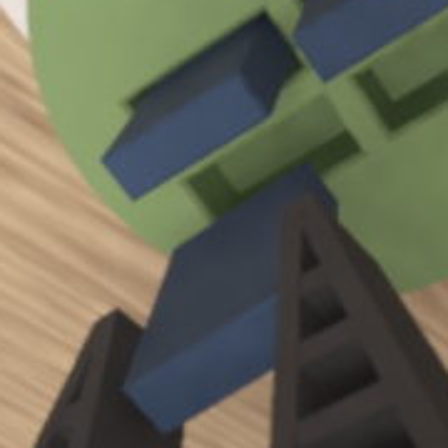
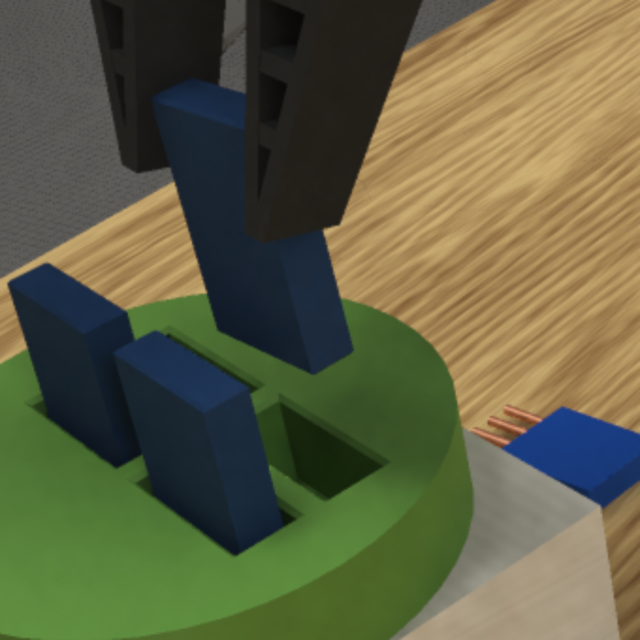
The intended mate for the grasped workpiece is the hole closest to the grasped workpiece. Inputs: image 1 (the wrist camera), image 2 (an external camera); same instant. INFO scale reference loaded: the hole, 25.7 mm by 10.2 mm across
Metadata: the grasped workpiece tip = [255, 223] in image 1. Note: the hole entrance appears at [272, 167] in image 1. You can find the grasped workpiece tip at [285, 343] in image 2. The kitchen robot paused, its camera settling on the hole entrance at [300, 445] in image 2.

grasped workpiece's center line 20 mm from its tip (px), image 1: [241, 291]
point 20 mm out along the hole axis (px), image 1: [252, 225]
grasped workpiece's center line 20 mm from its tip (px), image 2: [249, 214]
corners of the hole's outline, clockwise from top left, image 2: [221, 428], [277, 396], [383, 462], [325, 497]
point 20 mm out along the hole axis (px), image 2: [272, 326]
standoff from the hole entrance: 17.0 mm
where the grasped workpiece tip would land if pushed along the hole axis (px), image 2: [308, 444]
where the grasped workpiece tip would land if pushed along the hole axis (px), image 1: [271, 174]

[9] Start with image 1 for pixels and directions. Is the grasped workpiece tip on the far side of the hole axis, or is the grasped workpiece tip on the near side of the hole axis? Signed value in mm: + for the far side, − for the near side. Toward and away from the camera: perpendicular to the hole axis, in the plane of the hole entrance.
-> +1.1

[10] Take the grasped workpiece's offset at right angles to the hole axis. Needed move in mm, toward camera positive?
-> 1.1 mm

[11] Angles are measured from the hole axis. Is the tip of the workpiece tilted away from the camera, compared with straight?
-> Yes

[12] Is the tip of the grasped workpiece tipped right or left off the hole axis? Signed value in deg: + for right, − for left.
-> -3

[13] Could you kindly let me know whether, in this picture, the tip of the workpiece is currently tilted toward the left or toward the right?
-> The tip is tilted toward the left.

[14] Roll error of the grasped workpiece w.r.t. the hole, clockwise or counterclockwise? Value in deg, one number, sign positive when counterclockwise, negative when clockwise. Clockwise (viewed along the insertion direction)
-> +1

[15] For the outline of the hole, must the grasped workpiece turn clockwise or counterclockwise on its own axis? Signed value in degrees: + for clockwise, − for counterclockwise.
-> +1
